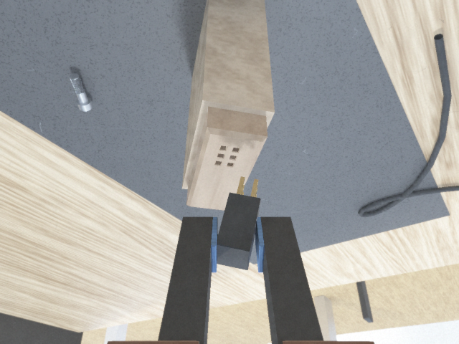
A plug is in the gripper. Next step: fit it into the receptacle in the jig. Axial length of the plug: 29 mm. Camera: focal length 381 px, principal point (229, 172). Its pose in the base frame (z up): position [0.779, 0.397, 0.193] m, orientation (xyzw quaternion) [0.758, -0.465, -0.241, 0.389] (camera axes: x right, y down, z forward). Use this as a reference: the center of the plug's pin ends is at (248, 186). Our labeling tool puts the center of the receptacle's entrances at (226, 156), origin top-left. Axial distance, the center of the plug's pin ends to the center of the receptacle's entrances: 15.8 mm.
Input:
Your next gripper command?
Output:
Swing the plug's rear end 12° right, pivoting on its tip. Turn it 13° clockwise, as seen from its rear end. Move the plug 9 mm left and 2 mm to the far side. Then slide it straight in.
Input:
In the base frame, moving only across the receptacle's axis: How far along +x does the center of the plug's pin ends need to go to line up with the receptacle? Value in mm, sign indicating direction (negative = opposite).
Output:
-6
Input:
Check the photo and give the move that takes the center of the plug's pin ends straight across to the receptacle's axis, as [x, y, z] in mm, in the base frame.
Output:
[-5.5, 6.7, 0.0]
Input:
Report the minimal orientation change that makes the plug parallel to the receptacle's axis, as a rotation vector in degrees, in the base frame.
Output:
[11, 5, 0]
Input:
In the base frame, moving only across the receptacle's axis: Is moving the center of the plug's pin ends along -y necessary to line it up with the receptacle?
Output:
no
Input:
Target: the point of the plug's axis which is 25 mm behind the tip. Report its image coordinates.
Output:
(235, 246)
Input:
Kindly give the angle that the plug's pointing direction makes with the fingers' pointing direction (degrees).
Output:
31°
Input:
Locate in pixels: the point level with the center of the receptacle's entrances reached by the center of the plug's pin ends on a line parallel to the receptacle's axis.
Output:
(247, 154)
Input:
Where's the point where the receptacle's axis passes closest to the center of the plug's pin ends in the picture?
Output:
(226, 189)
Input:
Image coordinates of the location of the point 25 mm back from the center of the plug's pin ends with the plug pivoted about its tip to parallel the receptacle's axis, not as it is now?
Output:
(250, 248)
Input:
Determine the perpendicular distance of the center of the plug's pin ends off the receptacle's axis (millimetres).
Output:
9 mm
